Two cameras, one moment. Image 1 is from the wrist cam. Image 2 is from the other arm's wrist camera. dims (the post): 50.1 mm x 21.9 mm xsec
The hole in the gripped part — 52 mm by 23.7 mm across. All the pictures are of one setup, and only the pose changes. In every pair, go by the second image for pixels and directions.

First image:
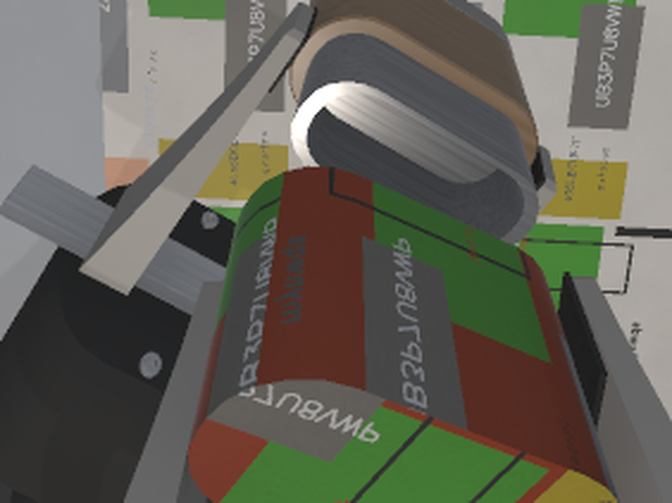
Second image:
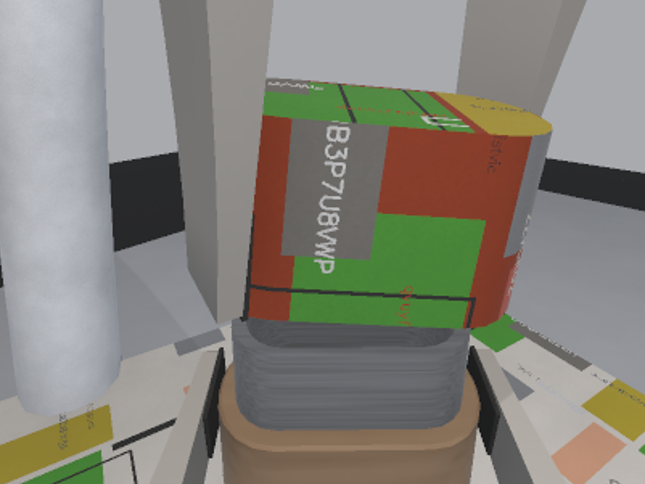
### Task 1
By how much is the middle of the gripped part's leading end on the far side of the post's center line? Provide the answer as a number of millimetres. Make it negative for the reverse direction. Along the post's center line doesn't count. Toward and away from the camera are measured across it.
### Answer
-7.4
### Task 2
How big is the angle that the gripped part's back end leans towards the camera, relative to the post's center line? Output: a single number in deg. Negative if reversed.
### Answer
-0.4
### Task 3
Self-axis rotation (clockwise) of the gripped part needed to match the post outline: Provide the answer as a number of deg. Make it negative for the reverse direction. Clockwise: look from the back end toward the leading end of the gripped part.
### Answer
2.1
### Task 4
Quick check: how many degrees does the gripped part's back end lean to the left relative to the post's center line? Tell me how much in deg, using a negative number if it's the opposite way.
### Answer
-5.3
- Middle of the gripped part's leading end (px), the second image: x=356, y=272

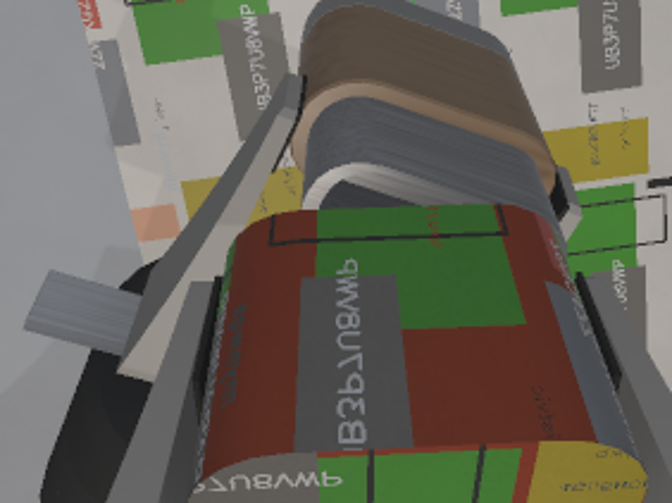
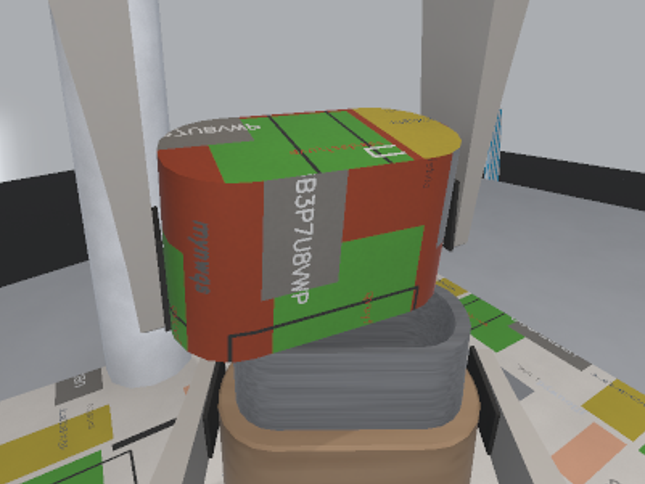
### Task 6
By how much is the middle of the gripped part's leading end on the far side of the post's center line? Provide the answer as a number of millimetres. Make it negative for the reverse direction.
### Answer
-1.3
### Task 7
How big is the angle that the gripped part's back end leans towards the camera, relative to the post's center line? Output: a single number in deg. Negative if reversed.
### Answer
3.3
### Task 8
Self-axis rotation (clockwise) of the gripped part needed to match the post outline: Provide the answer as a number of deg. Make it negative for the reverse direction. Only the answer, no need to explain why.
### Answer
23.0
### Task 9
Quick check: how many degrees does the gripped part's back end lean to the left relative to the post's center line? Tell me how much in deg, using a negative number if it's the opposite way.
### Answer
-3.5
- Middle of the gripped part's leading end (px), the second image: x=310, y=285

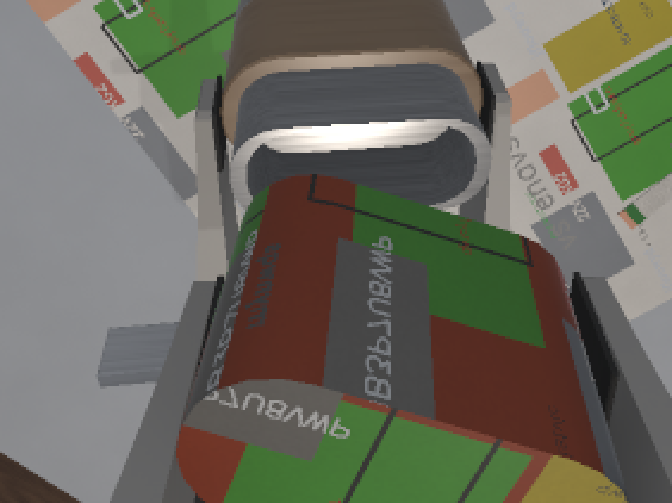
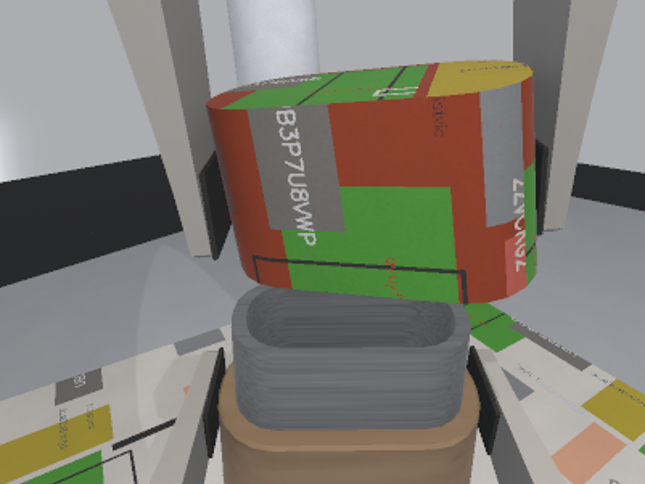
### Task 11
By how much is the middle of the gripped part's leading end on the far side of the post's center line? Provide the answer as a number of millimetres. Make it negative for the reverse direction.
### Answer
-3.7
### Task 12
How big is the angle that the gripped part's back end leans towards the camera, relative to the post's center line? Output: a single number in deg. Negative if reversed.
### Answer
0.0
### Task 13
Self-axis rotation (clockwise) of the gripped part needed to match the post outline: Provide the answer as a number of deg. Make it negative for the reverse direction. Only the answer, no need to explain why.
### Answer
-18.8
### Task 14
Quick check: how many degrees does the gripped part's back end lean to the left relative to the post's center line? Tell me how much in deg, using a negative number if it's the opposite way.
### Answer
8.6
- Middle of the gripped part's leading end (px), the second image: x=377, y=250
